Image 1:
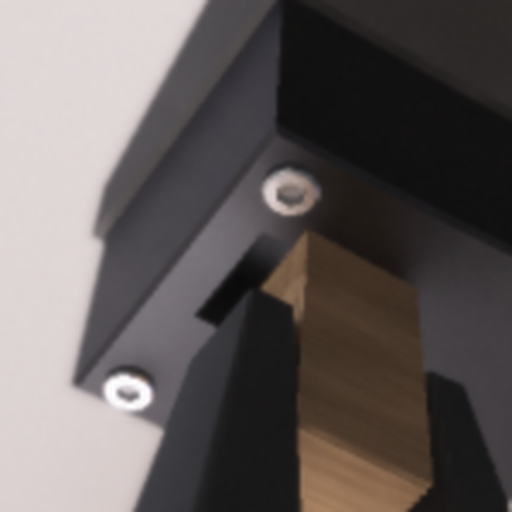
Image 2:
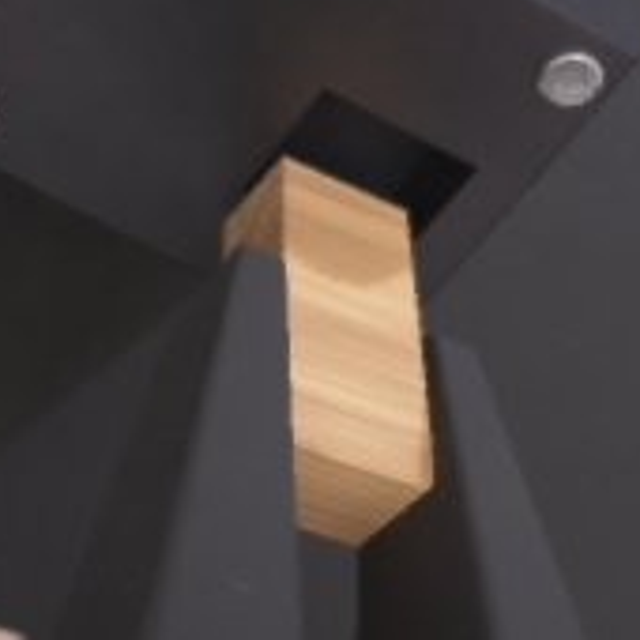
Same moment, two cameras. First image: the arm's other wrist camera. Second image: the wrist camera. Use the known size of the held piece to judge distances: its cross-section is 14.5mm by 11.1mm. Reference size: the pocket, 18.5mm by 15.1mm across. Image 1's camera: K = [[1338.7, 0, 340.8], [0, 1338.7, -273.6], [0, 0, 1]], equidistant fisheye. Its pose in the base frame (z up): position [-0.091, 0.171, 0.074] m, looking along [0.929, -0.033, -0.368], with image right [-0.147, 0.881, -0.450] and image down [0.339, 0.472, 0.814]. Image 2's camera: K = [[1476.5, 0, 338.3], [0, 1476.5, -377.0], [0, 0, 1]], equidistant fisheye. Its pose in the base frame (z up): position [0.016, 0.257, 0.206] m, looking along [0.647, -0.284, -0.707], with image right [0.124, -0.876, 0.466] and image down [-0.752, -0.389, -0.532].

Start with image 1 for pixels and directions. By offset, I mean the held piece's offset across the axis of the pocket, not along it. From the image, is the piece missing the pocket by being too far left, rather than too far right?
No

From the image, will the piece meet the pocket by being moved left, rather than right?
Yes

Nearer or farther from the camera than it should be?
nearer

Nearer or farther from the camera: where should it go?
farther

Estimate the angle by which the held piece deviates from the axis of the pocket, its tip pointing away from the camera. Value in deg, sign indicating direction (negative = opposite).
6
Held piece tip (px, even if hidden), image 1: (335, 291)
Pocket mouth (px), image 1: (295, 309)
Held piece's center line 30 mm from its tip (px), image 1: (331, 457)
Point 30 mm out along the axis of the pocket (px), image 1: (291, 498)
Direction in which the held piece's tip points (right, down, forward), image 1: [0.01, -0.15, 0.99]
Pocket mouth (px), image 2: (360, 180)
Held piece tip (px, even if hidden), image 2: (314, 215)
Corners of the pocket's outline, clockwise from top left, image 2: (324, 87), (479, 168), (393, 265), (241, 190)
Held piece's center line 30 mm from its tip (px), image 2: (323, 448)
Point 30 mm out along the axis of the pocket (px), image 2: (369, 386)
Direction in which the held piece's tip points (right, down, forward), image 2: [-0.04, -0.36, 0.93]
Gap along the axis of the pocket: 1.1 mm
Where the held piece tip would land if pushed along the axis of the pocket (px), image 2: (314, 208)
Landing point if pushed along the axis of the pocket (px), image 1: (335, 285)

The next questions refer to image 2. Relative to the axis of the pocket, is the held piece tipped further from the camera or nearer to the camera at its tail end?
Further

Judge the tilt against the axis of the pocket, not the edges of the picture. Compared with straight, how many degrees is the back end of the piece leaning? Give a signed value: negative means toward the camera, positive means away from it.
+6°
